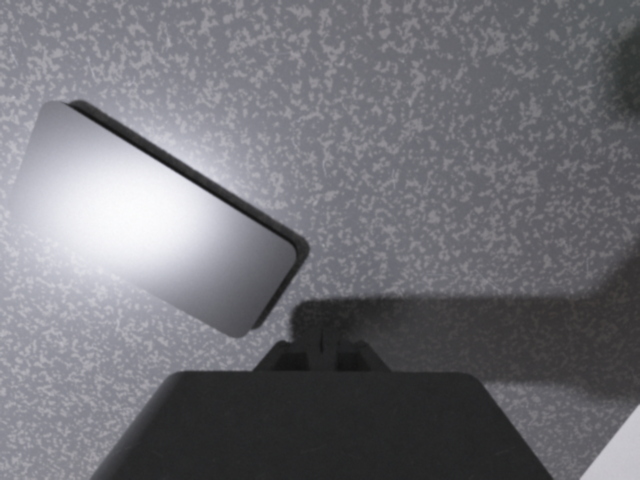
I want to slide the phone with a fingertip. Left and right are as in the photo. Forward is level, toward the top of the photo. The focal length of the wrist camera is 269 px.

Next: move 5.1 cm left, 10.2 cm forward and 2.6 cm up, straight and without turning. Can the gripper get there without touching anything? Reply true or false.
true

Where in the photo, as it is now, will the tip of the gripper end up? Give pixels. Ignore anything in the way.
(195, 162)

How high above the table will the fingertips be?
3.1 cm
